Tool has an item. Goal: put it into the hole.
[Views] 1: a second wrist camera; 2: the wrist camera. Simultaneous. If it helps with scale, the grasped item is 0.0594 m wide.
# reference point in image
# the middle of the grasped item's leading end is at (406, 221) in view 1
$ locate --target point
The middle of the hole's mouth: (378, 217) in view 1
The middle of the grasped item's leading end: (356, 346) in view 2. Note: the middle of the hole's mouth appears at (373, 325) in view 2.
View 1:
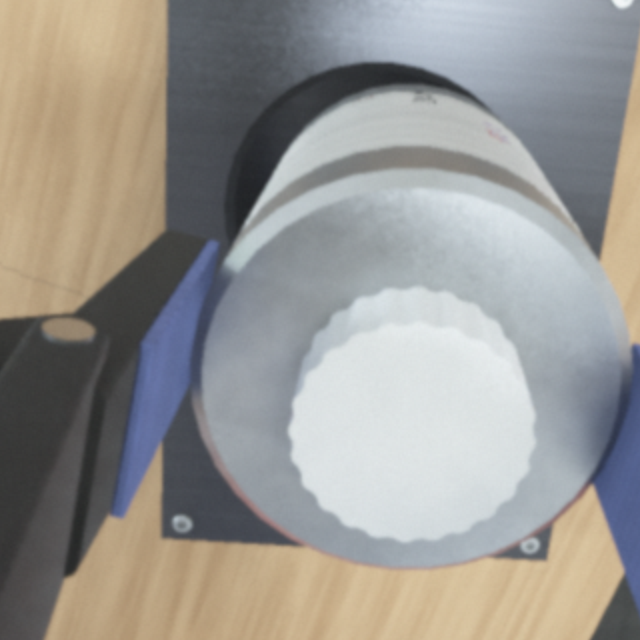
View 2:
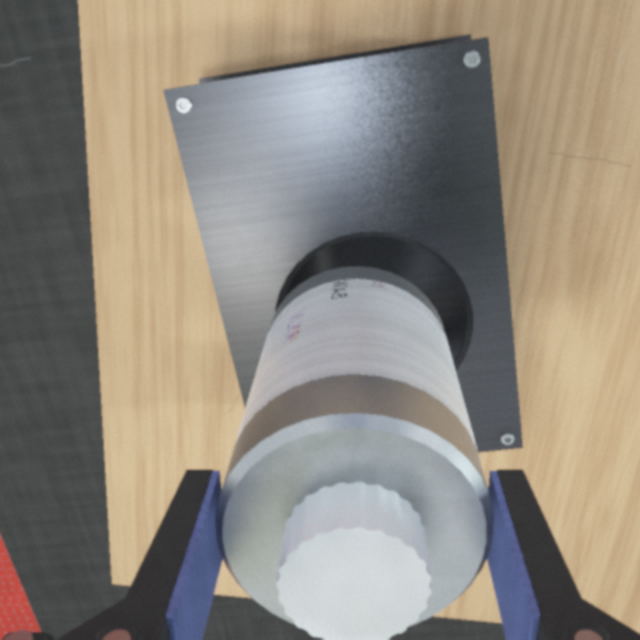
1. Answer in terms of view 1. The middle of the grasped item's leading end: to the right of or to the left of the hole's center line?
right
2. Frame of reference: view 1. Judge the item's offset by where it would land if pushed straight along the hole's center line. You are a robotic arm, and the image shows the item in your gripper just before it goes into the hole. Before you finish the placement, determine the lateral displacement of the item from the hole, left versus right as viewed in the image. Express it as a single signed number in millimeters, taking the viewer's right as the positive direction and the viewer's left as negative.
+6.2 mm
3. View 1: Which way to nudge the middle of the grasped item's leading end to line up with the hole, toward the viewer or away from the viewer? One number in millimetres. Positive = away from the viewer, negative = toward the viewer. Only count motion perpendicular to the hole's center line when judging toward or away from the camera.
1.0
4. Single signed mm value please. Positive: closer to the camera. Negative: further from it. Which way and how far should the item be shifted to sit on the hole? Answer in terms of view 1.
-1.0
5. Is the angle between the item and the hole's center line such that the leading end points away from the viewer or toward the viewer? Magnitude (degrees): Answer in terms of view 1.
0°
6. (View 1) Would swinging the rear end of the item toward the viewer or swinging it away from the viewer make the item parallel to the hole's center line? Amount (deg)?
0°
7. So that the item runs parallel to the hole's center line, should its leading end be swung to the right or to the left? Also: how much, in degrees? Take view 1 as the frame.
left, 2°
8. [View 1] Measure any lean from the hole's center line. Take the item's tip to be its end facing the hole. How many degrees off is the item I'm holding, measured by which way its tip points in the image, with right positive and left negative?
2°
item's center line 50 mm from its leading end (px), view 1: (409, 304)
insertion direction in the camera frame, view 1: [-0.04, -0.33, 0.94]
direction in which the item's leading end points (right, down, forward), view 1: [0.00, -0.33, 0.94]
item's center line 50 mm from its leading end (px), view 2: (355, 440)
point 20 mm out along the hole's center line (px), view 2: (372, 354)
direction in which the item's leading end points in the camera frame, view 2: [0.00, -0.33, 0.94]
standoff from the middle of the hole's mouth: 9.3 mm
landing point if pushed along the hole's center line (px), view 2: (357, 333)
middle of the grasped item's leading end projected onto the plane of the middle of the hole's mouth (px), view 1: (405, 210)
